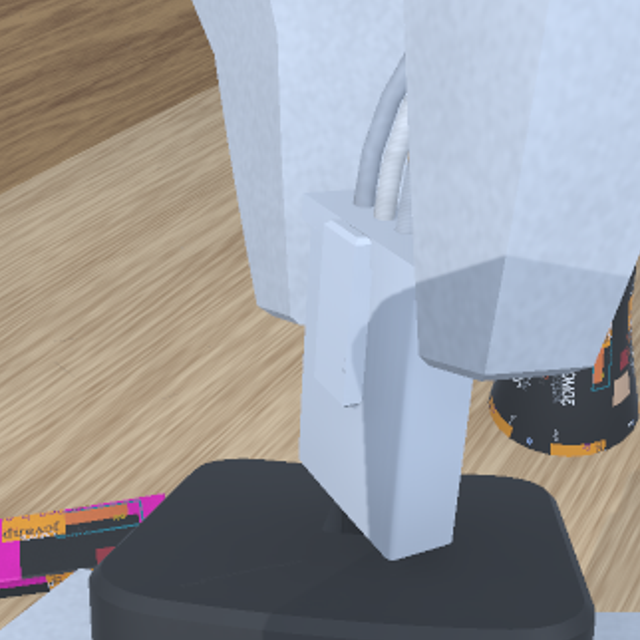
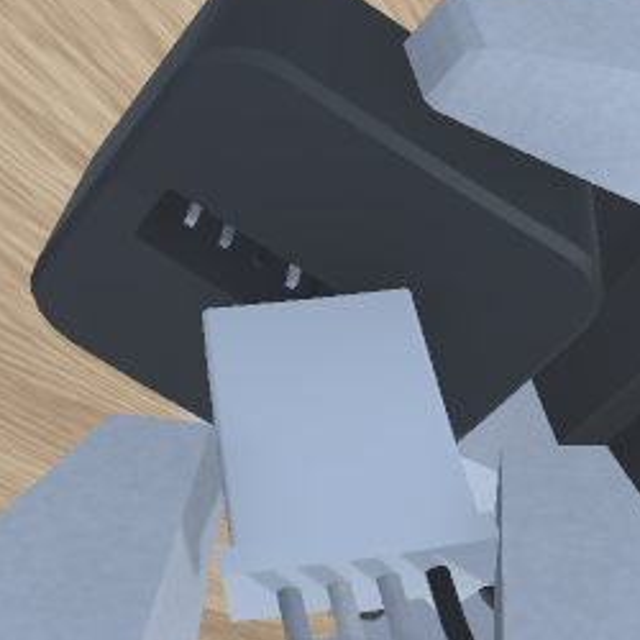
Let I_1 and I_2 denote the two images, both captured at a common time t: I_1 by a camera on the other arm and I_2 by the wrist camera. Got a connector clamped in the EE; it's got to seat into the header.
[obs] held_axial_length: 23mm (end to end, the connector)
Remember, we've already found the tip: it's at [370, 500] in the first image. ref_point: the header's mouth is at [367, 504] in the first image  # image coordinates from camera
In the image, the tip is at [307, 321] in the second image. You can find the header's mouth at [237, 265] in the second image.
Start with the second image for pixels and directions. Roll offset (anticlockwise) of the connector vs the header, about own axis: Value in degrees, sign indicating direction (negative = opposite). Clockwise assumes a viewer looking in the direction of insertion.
+35.0

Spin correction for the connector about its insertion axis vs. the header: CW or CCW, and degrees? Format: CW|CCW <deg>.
CW 35.0
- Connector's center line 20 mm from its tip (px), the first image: [391, 259]
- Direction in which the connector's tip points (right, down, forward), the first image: [-0.11, 0.97, 0.22]

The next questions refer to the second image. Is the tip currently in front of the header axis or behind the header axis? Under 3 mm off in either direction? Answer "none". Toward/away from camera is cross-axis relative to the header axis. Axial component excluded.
none

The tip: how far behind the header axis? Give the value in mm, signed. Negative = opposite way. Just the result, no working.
+1.6

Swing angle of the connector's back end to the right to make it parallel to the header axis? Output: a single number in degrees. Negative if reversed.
-16.6

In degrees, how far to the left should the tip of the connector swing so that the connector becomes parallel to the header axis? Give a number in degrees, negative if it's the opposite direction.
-16.6
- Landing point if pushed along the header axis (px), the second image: [311, 301]
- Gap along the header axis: 2.3 mm

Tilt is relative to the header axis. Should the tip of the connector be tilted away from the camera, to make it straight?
Yes

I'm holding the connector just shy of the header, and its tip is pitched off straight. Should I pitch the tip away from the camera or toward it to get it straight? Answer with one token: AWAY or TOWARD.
AWAY
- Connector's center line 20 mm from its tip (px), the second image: [355, 550]
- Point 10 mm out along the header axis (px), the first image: [371, 389]
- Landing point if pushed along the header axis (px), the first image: [369, 528]

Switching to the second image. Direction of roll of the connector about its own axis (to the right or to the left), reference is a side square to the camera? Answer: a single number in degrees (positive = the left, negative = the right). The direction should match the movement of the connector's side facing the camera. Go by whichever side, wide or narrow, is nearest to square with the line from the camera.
-5.2

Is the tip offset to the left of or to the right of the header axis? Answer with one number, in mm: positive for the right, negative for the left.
+5.9
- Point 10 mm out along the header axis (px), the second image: [210, 355]
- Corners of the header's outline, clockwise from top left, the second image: [168, 186], [344, 295], [302, 338], [131, 234]

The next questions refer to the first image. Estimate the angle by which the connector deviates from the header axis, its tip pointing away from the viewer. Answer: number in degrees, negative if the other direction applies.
+16.7

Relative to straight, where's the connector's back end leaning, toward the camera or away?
It's leaning toward the camera.
